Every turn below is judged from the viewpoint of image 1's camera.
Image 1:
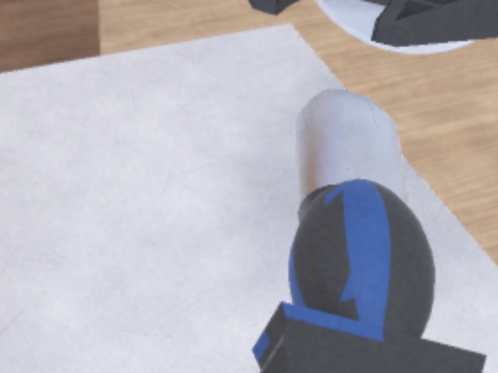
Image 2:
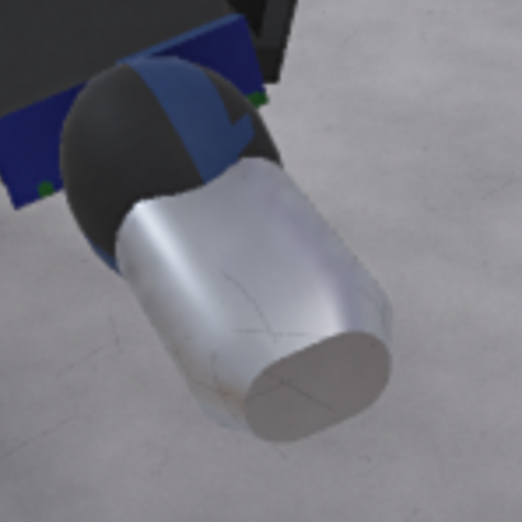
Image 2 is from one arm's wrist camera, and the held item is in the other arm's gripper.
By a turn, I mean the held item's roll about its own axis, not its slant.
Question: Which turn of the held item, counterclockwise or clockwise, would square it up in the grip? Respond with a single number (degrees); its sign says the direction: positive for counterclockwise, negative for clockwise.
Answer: 19
